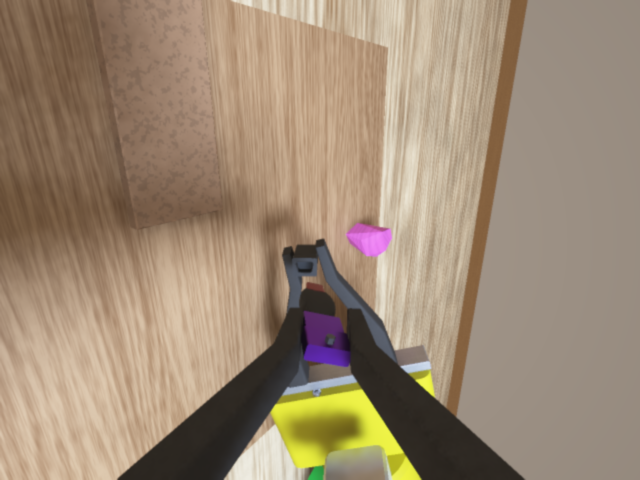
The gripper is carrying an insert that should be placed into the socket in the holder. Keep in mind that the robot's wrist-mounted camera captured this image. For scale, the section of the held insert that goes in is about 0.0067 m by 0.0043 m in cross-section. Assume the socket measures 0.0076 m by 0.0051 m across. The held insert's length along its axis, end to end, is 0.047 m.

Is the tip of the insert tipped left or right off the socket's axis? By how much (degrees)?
Left, 7°
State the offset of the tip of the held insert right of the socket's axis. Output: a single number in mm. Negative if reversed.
+5
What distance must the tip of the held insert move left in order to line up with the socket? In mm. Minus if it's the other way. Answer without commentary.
+5
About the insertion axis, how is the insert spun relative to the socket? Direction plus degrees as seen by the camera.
CW 15°
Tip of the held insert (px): [313, 286]
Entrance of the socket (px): [304, 267]
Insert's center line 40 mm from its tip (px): [325, 340]
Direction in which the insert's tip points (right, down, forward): [-0.10, -0.25, 0.96]
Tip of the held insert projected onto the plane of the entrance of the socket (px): [315, 267]
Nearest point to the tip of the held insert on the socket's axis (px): [300, 286]
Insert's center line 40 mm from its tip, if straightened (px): [307, 341]
